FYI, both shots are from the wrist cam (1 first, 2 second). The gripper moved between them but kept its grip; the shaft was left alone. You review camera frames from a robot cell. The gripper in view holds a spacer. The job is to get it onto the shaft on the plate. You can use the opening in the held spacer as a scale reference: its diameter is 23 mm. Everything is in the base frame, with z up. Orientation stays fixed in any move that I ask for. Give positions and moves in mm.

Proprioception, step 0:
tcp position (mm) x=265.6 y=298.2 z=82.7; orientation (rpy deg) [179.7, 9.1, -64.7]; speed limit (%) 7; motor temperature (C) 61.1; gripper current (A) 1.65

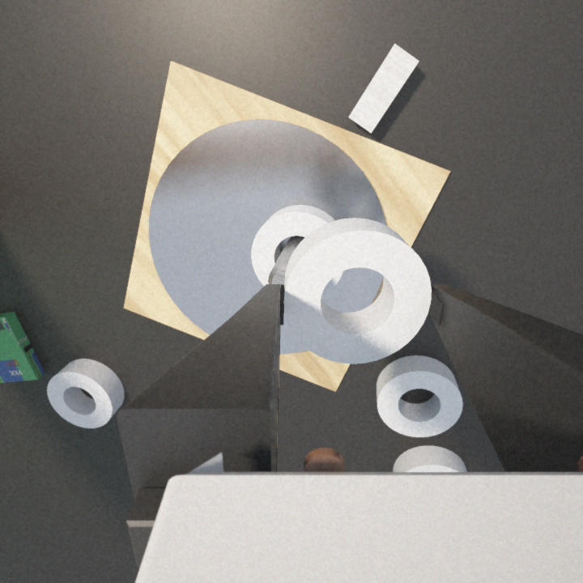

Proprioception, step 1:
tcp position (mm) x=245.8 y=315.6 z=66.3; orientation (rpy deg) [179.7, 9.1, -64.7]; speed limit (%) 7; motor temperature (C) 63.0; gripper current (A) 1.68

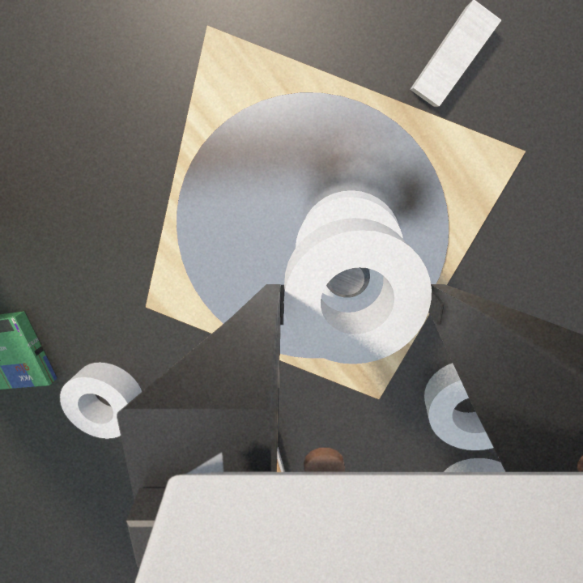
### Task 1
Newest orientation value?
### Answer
[179.7, 9.1, -64.7]
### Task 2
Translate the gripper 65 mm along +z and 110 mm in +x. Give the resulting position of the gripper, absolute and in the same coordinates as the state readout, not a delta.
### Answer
x=355.8 y=315.6 z=131.3
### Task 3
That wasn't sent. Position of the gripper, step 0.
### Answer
x=265.6 y=298.2 z=82.7
